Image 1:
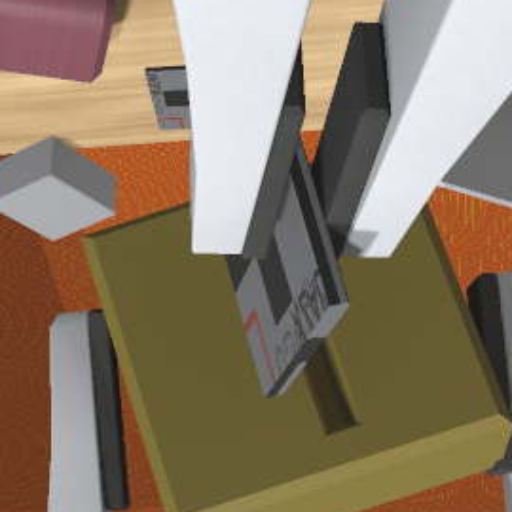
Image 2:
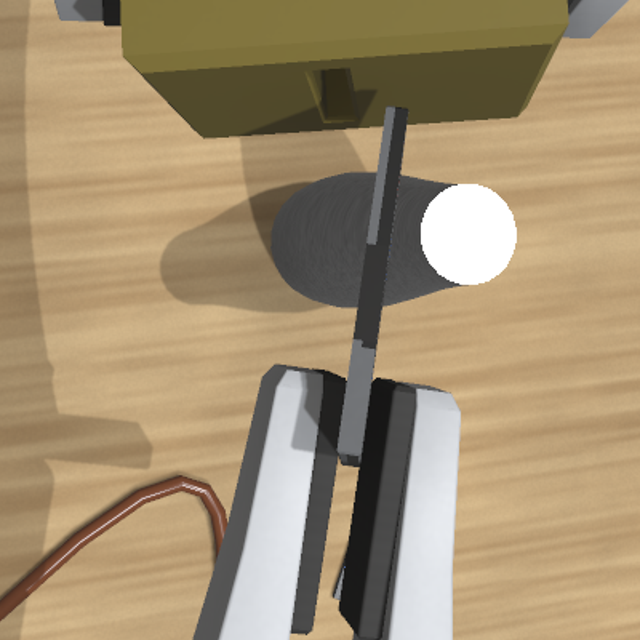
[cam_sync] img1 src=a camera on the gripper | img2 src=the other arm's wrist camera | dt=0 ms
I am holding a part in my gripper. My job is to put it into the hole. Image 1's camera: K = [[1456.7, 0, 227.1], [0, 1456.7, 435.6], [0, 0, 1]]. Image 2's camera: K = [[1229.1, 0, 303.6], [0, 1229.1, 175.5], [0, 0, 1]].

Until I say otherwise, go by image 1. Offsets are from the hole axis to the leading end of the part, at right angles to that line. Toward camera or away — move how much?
3 mm toward the camera.

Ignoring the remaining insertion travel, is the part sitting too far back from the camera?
Yes.

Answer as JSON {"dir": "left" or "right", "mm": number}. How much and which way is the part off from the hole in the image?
{"dir": "left", "mm": 6}

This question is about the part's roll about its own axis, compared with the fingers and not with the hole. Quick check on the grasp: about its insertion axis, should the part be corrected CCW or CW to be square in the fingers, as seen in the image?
CW

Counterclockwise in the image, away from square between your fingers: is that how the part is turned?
Yes

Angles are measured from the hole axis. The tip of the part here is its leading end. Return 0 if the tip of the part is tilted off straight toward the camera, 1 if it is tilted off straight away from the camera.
1

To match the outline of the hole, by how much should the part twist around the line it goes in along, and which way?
Anticlockwise, 2°.

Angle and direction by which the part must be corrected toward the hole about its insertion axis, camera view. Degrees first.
2° counterclockwise

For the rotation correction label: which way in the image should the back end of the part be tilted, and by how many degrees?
Left, 12°
